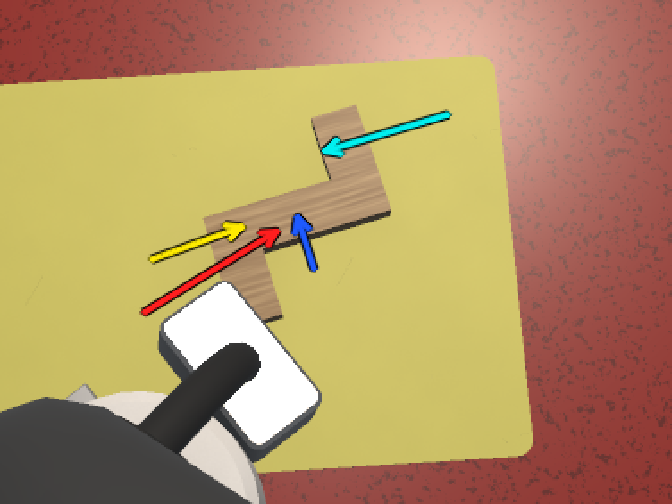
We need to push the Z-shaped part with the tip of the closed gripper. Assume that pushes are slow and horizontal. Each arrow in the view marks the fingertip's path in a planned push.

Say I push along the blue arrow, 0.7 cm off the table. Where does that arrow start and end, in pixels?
From (313, 268) to (297, 217)

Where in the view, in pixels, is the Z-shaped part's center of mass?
(297, 216)

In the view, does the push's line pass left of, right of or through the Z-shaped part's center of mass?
Through it

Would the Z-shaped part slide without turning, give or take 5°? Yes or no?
Yes
